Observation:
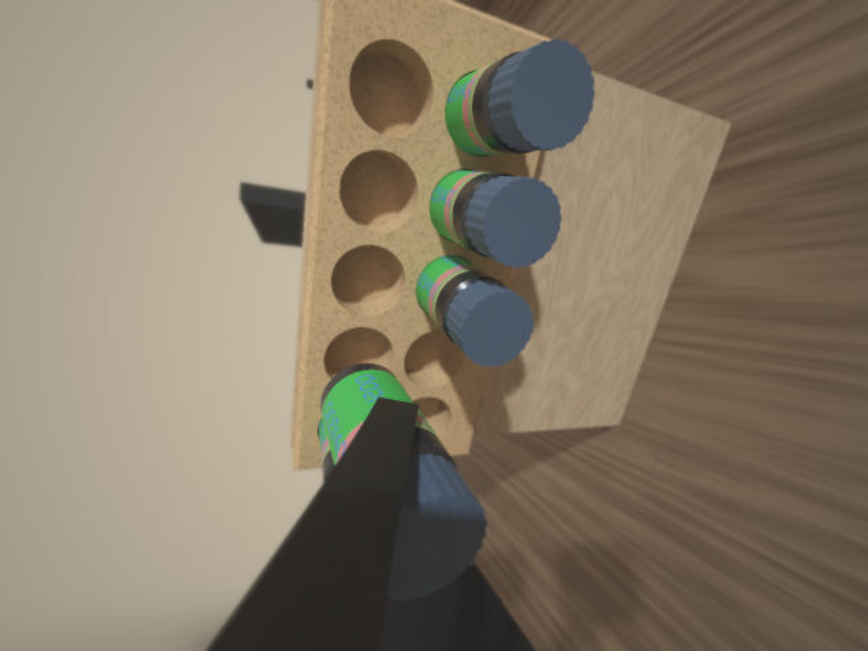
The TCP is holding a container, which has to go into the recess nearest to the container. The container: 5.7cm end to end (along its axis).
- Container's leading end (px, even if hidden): (360, 396)
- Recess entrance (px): (359, 358)
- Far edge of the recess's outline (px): (367, 387)
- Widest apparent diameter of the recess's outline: 71 px
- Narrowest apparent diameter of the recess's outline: 61 px
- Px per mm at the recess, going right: 2.8
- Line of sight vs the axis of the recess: 28°
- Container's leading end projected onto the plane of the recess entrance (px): (349, 357)
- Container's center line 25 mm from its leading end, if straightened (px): (374, 449)
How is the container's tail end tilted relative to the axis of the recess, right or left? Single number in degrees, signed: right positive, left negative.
5
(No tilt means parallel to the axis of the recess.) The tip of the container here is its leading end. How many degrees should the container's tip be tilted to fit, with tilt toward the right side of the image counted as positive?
5°
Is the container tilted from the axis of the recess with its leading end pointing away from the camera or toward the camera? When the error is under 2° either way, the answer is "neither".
neither
